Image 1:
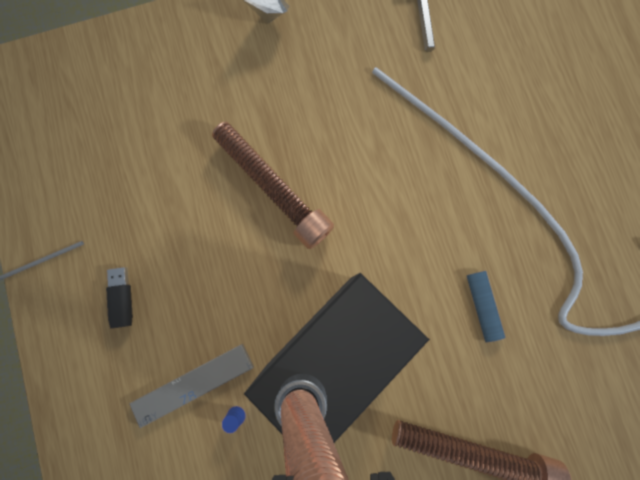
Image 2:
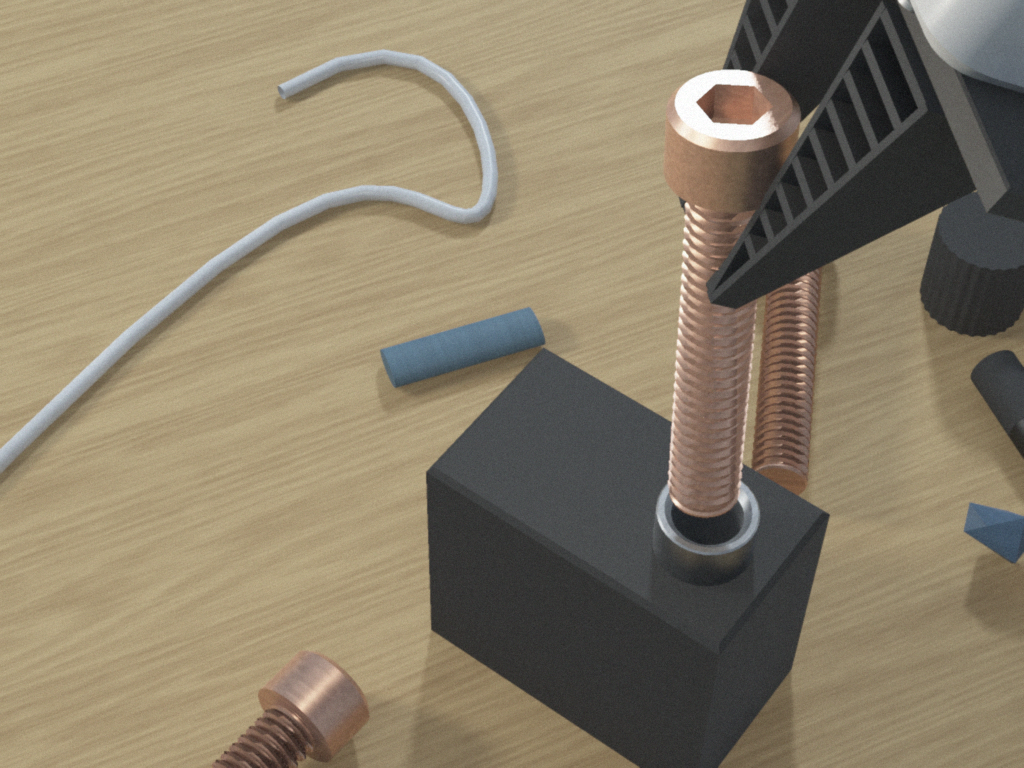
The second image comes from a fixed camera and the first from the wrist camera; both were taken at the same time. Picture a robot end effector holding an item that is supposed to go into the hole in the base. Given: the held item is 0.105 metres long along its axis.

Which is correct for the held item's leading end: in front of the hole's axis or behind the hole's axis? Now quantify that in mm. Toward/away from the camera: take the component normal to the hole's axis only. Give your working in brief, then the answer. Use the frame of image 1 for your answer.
Image 1: leading end at (298, 408), hole at (300, 407)
Image 2: leading end at (703, 493), hole at (708, 510)
Let g be the gap along the axis, d the offset away from image 1's camera, and s the offset to the right in image 1
s ≈ -0.5 mm
In image 1 it looks 0.5 mm out along the axis: 0.3 g + 0.95 d = 0.5
In image 2 it looks 3.6 mm out along the axis: 0.57 g + 0.09 d + 0.82 s = 3.6
Solving: g = 7.3 mm, d = -1.8 mm
=> in front, 1.8 mm

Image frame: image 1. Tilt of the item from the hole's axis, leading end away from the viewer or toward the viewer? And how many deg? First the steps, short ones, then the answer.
Leading end at (298, 408)
50 mm back along its center line: (311, 461)
If it were straight, that would be at (286, 463)
The difference has a component of 7.2 px toward the viewer
At about 3.66 px/mm, that's 7.2 / 3.66 = 2.0 mm
Its rear end leans asin(2.0 / 50) = 2° that way, so its leading end points away from the viewer
=> away, 2°

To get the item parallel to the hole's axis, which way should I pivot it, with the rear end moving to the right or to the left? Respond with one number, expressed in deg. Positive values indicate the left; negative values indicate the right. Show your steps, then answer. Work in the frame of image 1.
Leading end at (298, 408)
50 mm back along its center line: (311, 461)
If it were straight, that would be at (286, 463)
The difference has a component of 24.3 px to the right
At about 3.44 px/mm, that's 24.3 / 3.44 = 7.1 mm
Its rear end leans asin(7.1 / 50) = 8° that way, so its leading end points to the left
=> 8
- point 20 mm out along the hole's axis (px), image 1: (296, 423)
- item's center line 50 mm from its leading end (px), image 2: (716, 325)
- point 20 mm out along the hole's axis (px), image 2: (716, 458)
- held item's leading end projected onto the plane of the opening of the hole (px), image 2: (700, 511)
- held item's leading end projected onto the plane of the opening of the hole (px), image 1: (300, 403)
